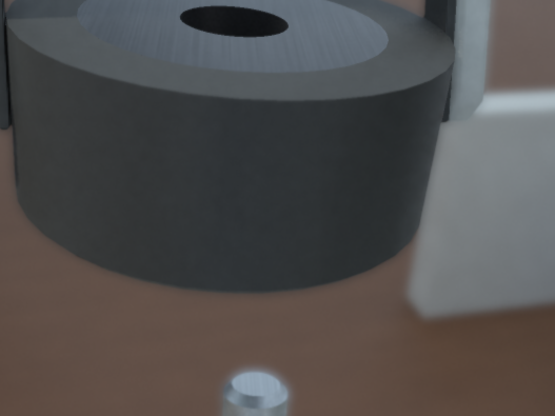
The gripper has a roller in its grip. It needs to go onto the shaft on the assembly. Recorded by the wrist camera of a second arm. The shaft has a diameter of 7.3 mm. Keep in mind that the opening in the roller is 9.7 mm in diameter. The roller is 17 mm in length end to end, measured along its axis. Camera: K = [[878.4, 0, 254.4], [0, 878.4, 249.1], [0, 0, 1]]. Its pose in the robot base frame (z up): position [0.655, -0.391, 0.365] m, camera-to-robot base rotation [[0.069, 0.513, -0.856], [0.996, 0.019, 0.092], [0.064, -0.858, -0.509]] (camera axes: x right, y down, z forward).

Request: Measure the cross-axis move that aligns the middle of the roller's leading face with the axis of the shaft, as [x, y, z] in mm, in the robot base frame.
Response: [-0.4, 4.6, 0.0]
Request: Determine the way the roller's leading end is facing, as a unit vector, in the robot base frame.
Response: [0.01, -0.03, -1.00]
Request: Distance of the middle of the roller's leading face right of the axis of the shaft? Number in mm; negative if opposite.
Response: -4.5
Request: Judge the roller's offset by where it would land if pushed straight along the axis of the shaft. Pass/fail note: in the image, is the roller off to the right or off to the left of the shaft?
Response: Off to the left
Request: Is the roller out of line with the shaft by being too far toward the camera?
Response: Yes
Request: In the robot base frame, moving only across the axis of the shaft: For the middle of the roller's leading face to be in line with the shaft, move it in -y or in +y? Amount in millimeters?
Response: +y, 4.6 mm
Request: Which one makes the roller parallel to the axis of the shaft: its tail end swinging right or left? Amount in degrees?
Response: left, 2°
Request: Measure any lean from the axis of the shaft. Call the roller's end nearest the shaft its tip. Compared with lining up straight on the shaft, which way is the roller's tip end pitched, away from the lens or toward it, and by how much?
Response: Away from the lens, 8°
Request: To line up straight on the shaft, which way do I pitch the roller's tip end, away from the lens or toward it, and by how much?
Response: Toward the lens, 8°
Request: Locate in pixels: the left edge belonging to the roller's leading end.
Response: (21, 172)
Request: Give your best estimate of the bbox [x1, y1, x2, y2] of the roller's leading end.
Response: [15, 115, 419, 299]
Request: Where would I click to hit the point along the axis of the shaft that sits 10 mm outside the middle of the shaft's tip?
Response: (260, 300)
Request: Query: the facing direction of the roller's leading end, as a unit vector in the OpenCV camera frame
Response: [-0.09, 0.86, 0.50]
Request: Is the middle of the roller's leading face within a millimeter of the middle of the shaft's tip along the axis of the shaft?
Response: no
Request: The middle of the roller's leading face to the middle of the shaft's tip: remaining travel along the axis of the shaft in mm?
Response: 22.2 mm
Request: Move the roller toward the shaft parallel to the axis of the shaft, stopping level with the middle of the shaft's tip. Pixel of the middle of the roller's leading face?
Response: (214, 385)
